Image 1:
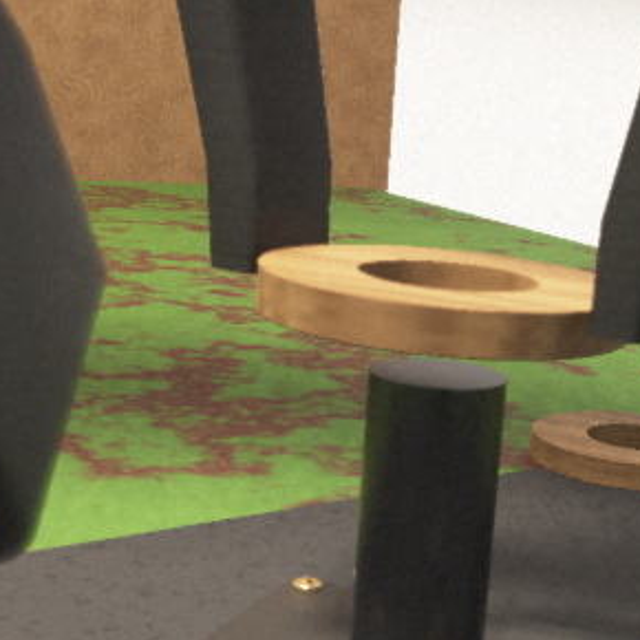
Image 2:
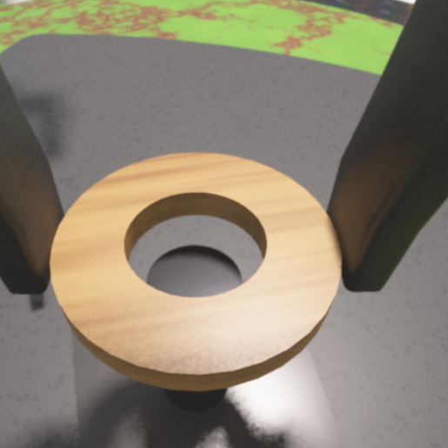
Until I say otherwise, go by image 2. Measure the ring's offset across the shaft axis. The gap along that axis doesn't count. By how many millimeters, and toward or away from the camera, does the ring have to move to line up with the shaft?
1.5 mm away from the camera.
